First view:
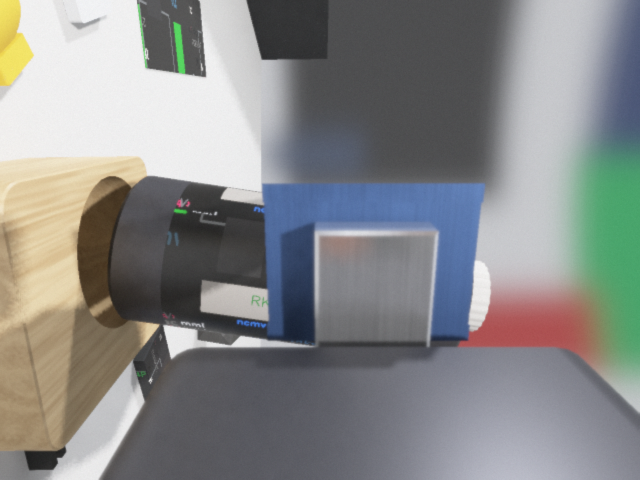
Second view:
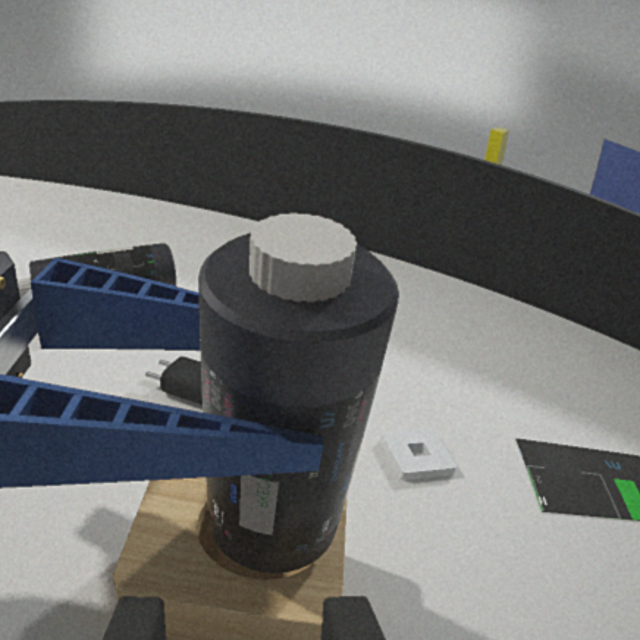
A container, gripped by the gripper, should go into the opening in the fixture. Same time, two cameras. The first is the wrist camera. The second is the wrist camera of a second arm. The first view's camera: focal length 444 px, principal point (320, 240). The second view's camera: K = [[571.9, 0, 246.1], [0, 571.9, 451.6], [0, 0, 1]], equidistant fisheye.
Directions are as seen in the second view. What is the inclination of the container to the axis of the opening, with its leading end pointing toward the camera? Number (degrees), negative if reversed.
-10
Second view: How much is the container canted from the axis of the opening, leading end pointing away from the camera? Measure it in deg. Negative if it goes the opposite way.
10
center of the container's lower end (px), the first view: (138, 246)
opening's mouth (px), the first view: (118, 251)
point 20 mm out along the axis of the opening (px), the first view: (168, 251)
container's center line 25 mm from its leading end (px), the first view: (199, 255)
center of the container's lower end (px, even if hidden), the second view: (272, 517)
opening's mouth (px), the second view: (261, 527)
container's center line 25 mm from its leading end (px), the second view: (276, 485)
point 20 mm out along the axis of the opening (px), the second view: (265, 496)
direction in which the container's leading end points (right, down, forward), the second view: [-0.03, 0.63, 0.77]
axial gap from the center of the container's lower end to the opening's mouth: 6.5 mm
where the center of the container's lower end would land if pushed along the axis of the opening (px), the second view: (271, 527)
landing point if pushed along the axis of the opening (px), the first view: (122, 246)
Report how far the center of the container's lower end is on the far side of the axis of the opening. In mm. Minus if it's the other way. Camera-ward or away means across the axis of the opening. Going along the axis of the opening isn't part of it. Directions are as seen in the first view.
3.9
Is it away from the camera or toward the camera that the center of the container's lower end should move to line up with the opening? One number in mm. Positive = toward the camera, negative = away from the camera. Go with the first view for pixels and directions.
3.9
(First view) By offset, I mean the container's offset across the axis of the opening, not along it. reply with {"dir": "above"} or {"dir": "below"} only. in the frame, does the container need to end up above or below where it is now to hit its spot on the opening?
{"dir": "below"}
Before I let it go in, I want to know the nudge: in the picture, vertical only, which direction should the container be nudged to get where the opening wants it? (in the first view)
Down
